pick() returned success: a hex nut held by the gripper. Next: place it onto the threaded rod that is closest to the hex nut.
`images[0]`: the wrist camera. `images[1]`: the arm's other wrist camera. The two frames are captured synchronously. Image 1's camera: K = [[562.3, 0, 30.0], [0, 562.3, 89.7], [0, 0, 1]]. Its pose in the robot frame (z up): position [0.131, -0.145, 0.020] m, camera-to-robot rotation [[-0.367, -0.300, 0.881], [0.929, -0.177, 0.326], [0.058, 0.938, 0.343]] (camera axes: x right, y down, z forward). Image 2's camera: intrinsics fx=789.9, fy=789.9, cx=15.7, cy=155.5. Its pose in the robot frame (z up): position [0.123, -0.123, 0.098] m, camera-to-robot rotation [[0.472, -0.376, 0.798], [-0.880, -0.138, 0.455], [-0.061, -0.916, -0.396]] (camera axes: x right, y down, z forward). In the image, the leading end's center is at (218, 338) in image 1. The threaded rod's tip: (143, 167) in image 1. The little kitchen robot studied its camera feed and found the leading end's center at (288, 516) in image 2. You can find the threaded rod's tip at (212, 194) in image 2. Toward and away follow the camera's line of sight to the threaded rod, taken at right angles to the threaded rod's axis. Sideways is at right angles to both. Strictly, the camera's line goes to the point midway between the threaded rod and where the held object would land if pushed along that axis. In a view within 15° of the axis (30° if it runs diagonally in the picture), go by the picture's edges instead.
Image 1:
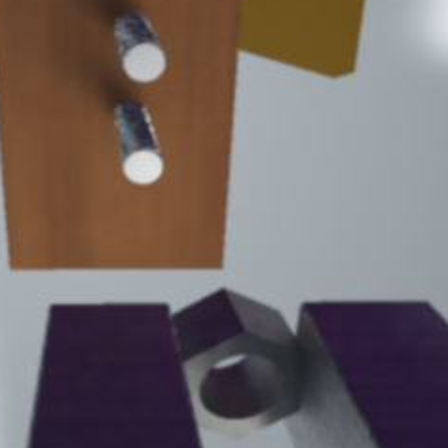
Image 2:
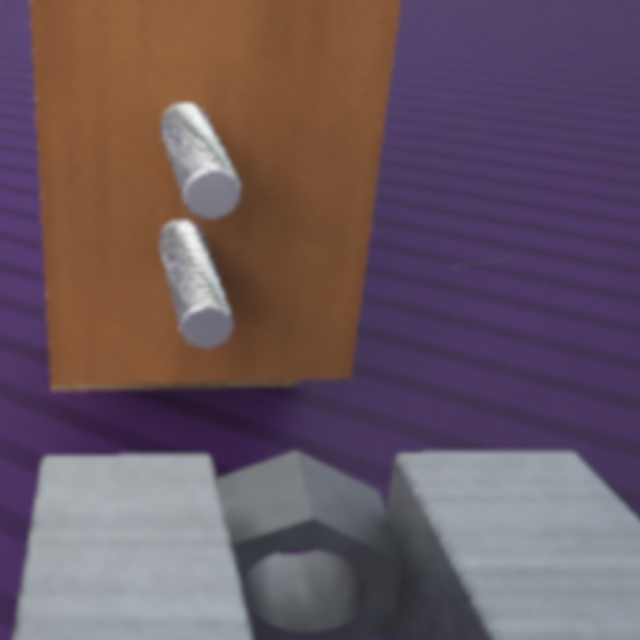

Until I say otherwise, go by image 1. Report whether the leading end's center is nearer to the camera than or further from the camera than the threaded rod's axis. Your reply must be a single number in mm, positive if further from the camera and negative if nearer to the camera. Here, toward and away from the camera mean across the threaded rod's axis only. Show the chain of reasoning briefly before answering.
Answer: Image 1: leading end at (218, 338), threaded rod at (143, 167)
Image 2: leading end at (288, 516), threaded rod at (212, 194)
Let g be the gap along the axis, d the offset away from image 1's camera, and s the offset to the right in image 1
s ≈ 2.9 mm
In image 1 it looks 15.3 mm out along the axis: 0.48 g + 0.88 d - 0.03 s = 15.3
In image 2 it looks 19.8 mm out along the axis: 0.48 g - 0.87 d - 0.11 s = 19.8
Solving: g = 37.0 mm, d = -2.7 mm
So: -2.7
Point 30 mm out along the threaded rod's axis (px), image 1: (178, 310)
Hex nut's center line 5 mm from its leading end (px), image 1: (240, 387)
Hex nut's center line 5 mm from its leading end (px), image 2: (304, 590)
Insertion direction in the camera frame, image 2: [0.04, -0.40, 0.92]
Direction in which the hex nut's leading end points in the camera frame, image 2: [0.14, -0.40, 0.90]
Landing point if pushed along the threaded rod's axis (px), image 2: (191, 224)
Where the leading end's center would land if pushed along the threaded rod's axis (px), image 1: (157, 146)
